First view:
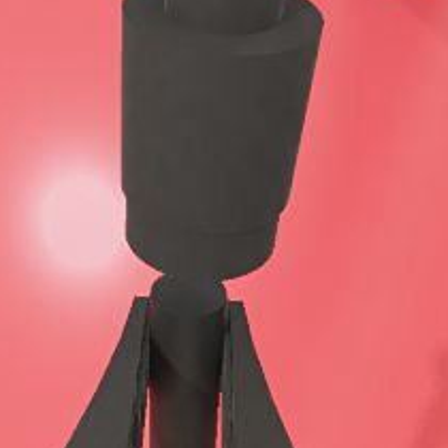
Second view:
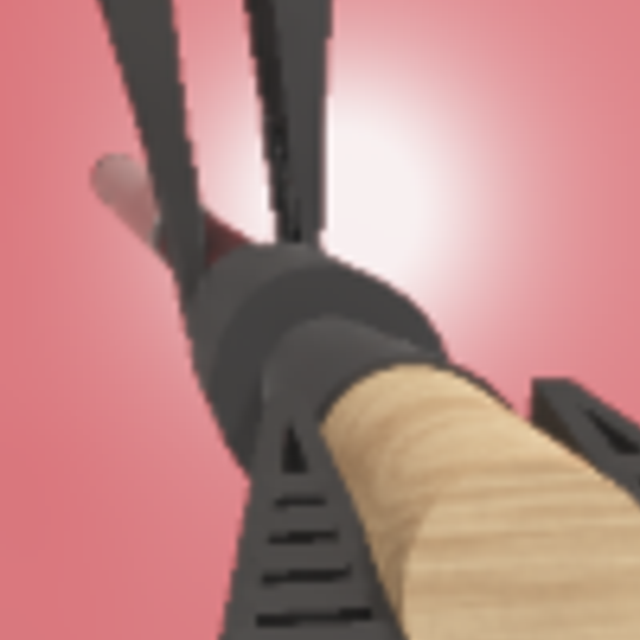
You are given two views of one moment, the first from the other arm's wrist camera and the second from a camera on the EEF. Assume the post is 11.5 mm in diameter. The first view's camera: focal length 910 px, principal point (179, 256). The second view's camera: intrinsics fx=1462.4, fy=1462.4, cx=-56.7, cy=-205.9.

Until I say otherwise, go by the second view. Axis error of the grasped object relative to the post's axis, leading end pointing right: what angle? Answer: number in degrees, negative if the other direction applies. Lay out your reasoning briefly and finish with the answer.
Leading end at (275, 330)
50 mm back along its center line: (371, 429)
If it were straight, that would be at (398, 439)
The difference has a component of 26.2 px left
At about 11.02 px/mm, that's 26.2 / 11.02 = 2.4 mm
Its rear end leans asin(2.4 / 50) = 3° that way, so its leading end points right
Answer: 3
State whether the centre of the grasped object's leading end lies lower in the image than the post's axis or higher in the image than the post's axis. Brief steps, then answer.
Leading end at (275, 330), post at (267, 301)
Gap along the axis ≈ 9.1 mm
Pushed straight on, it lands at (259, 317)
Its miss has a component of 15.7 px toward the bottom of the picture
Scale that way ≈ 8.0 px/mm
Offset = 15.7 / 8.0 = 2.0 mm
Answer: lower
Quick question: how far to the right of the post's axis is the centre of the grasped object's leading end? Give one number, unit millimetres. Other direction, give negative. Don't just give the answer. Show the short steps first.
Leading end at (275, 330), post at (267, 301)
Gap along the axis ≈ 9.1 mm
Pushed straight on, it lands at (259, 317)
Its miss has a component of 8.5 px left
Scale that way ≈ 7.66 px/mm
Offset = 8.5 / 7.66 = 1.1 mm
Answer: -1.1
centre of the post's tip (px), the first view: (188, 292)
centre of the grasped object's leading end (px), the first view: (200, 235)
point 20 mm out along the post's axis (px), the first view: (192, 177)
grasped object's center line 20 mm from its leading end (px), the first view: (212, 112)
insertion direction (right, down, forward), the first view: [-0.02, 0.81, 0.59]
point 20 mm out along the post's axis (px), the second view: (304, 331)
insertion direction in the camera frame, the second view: [0.00, 0.17, 0.99]
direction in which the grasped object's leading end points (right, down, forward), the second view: [0.05, 0.18, 0.98]
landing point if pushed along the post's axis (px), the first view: (197, 285)
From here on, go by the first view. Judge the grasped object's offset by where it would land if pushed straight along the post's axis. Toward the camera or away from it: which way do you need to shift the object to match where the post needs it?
Toward
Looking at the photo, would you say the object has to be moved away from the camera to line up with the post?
No
